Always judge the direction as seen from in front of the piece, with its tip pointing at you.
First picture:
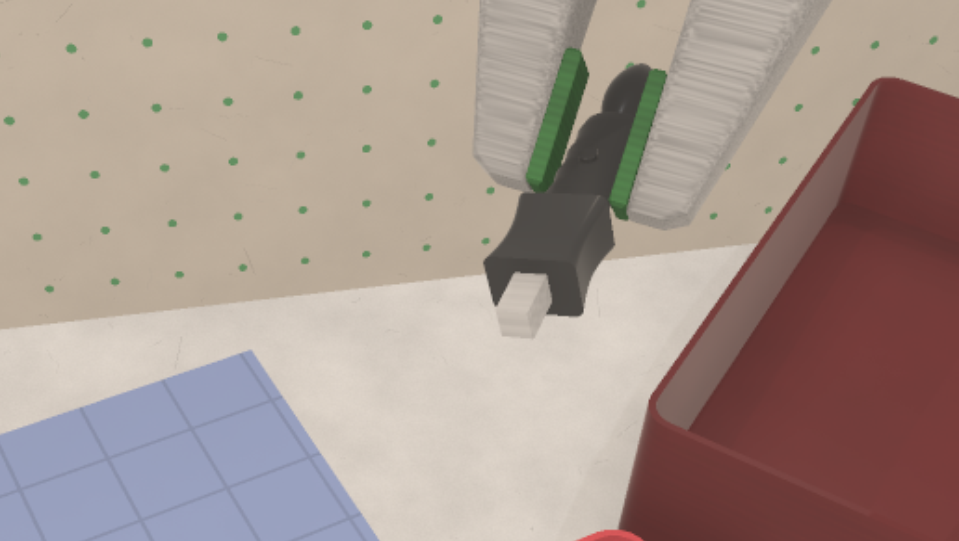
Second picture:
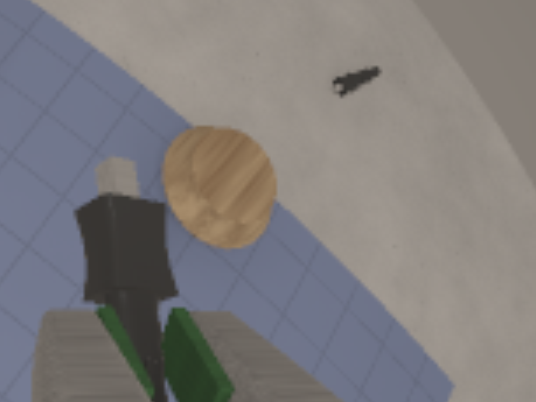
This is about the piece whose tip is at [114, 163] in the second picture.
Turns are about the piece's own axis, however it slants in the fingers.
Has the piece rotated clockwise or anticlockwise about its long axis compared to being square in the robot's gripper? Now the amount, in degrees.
16° anticlockwise
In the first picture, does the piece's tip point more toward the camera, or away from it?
Toward
